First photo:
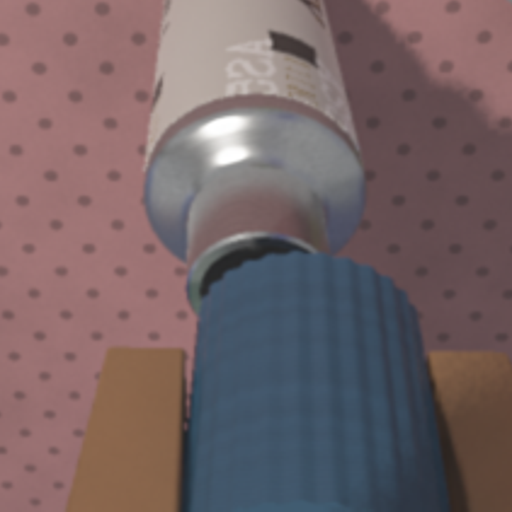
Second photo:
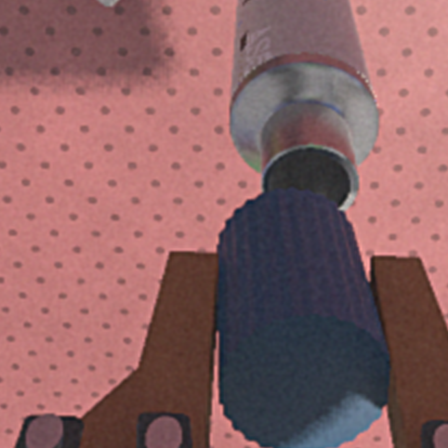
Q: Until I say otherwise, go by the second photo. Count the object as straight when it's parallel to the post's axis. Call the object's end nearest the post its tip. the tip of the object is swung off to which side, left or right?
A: left
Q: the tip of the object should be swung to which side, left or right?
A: right
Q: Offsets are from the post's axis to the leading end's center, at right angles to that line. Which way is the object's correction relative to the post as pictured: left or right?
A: Right
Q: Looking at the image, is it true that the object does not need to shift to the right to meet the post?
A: No
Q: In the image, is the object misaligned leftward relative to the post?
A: Yes
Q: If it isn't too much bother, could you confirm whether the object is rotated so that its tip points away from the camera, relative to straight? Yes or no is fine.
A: Yes
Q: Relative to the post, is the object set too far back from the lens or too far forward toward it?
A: Too far back from the lens, 4.4 mm.
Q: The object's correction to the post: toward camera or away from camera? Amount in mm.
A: Toward camera, 4.4 mm.
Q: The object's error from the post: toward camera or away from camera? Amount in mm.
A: Away from camera, 4.4 mm.
